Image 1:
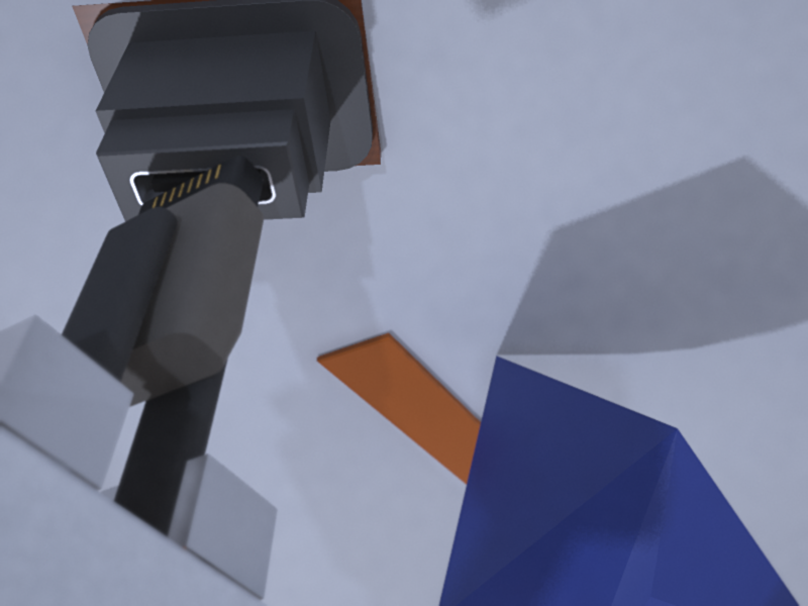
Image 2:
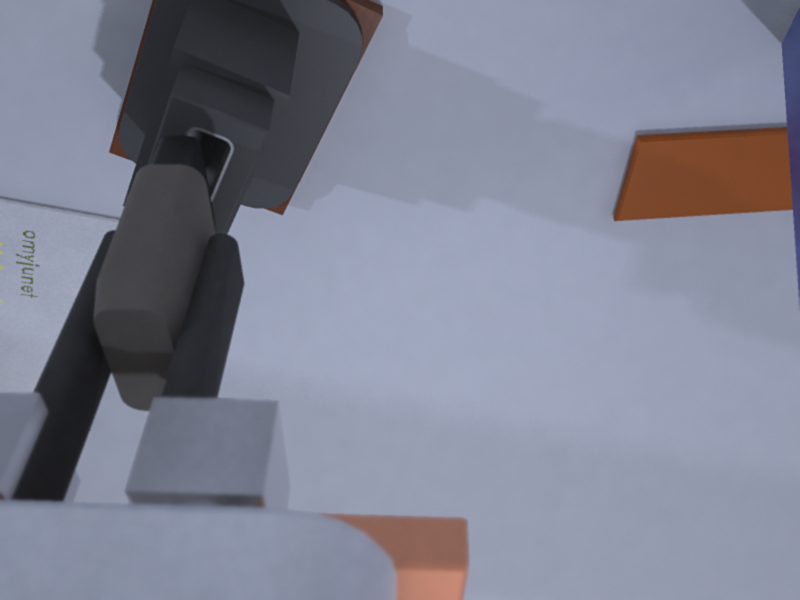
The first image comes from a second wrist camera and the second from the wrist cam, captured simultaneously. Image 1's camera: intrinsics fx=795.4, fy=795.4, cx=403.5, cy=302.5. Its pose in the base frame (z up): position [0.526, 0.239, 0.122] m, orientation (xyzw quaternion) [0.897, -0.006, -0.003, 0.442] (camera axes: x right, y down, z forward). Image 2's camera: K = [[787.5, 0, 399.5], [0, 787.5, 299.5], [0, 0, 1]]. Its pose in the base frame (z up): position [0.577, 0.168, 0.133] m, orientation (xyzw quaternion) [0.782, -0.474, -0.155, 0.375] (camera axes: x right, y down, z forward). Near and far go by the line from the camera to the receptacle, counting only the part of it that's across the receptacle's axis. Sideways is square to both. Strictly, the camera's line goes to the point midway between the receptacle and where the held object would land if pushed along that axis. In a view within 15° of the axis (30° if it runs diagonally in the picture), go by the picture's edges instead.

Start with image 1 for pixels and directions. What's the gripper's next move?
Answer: Turn the grasped plug 25° clockwise, as seen from its rear end. Then push it straight in.
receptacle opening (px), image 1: [203, 188]
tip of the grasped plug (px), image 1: [201, 193]
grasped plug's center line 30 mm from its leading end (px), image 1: [162, 326]
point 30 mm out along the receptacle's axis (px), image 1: [165, 319]
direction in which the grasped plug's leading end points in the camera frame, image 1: [0.01, -0.73, 0.69]
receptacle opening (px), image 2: [192, 186]
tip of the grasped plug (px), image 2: [190, 191]
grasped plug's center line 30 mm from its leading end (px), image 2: [155, 319]
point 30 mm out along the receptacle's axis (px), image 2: [157, 312]
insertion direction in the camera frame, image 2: [-0.02, -0.70, 0.71]
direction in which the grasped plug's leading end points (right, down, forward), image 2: [-0.02, -0.70, 0.71]
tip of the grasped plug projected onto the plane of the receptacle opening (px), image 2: [192, 186]
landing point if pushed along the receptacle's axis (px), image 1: [203, 187]
